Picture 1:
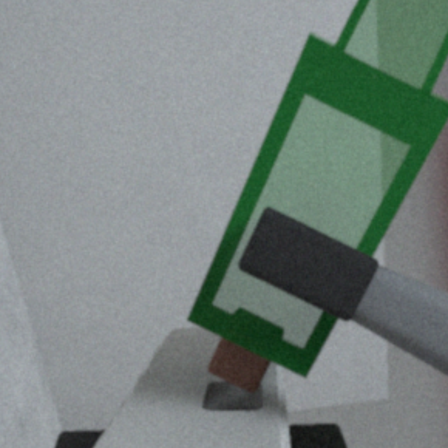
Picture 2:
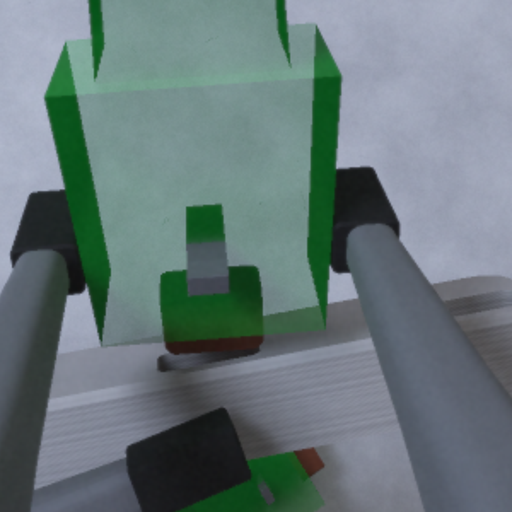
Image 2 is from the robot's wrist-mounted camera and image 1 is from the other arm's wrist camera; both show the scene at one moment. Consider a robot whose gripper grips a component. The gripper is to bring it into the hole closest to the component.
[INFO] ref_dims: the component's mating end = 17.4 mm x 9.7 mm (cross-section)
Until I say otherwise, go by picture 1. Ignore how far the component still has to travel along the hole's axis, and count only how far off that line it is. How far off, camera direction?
2 mm too far from the camera.
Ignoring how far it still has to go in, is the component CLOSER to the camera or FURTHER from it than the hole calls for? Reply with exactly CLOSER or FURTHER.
FURTHER
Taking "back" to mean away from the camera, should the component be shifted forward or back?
forward
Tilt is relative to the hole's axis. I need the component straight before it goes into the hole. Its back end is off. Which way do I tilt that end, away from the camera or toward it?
Toward the camera.
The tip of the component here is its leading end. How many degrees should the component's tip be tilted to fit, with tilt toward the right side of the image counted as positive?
25°
